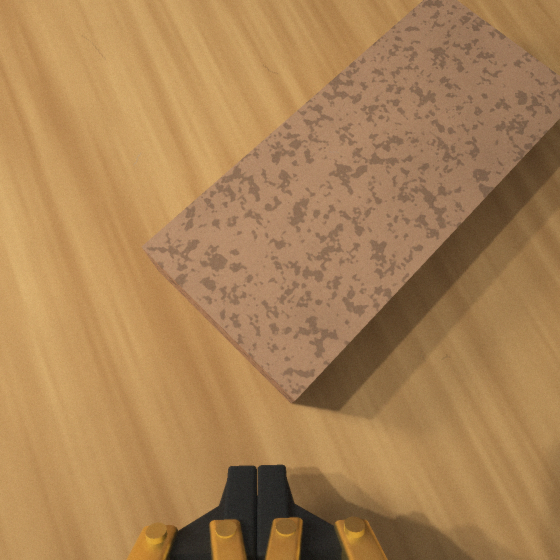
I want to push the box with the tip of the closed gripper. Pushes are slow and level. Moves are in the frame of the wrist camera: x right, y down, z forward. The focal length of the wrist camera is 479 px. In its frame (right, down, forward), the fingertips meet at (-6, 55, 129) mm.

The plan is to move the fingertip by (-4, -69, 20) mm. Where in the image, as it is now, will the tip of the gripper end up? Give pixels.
(246, 235)

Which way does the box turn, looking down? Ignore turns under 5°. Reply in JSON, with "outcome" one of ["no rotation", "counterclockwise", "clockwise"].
{"outcome": "clockwise"}
